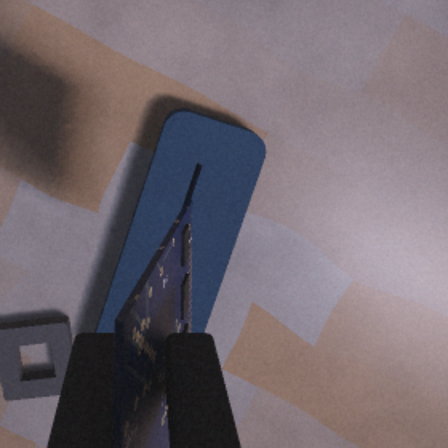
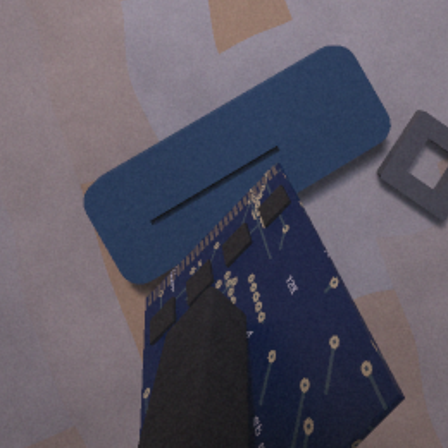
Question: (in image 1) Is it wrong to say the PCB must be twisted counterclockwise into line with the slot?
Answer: Yes
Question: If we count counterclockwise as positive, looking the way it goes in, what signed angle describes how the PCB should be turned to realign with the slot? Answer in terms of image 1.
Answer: -17.9°
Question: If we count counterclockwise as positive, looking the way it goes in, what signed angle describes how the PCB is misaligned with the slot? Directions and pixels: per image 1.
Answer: 17.9°
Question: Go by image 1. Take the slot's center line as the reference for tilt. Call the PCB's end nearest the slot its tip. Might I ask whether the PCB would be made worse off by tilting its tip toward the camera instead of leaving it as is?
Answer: No
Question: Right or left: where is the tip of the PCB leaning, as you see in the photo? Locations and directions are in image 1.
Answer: right
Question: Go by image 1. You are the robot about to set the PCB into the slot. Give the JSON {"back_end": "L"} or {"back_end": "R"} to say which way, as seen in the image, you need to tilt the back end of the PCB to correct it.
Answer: {"back_end": "R"}
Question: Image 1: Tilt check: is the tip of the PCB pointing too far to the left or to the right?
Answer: right
